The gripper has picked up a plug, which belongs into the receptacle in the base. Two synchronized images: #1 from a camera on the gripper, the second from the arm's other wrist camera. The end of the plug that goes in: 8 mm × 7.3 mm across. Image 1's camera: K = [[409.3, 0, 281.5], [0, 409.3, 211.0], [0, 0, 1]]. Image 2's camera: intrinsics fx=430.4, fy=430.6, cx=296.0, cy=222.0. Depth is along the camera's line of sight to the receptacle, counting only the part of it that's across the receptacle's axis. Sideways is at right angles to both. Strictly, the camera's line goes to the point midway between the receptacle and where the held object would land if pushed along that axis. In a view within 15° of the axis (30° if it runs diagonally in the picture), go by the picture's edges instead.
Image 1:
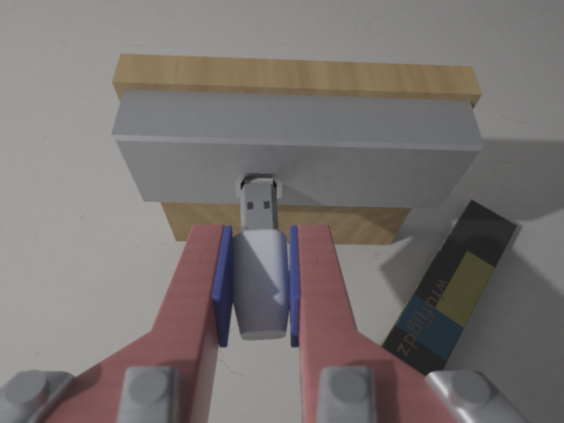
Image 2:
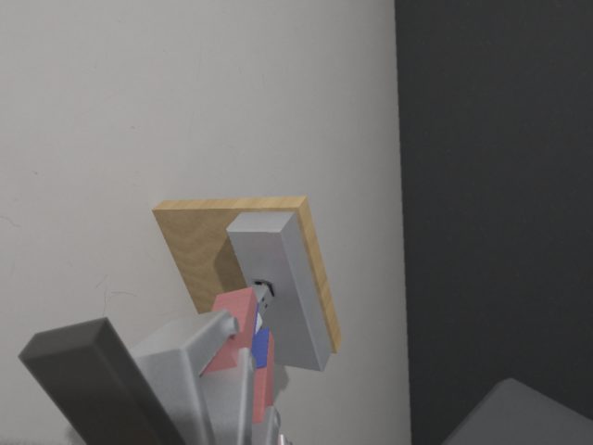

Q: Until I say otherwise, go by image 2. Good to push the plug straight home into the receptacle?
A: No. Swing the plug's back end 3.7° to the near side, pivoting on its tip. Turn it 2.5° clockwise, as seen from its back end. Then slide it straight in.
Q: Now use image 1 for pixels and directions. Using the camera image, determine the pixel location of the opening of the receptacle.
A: (258, 185)
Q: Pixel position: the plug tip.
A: (258, 191)
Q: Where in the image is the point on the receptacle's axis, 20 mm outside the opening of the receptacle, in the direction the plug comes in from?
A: (255, 267)
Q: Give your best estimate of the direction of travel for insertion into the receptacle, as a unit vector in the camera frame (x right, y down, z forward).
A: [0.00, -0.86, 0.51]
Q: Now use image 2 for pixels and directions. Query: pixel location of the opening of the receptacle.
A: (264, 289)
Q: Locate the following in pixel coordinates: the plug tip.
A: (263, 292)
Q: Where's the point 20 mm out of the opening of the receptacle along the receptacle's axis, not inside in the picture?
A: (241, 324)
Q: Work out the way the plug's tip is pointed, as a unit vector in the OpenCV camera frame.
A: [0.39, -0.57, 0.72]
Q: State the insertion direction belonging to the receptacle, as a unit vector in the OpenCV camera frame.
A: [0.38, -0.52, 0.76]
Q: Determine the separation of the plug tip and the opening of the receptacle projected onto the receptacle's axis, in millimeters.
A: 1.4 mm
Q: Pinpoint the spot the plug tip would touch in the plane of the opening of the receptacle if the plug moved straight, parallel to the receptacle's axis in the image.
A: (264, 289)
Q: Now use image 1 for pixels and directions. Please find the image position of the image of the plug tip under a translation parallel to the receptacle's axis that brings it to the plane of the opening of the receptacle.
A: (258, 186)
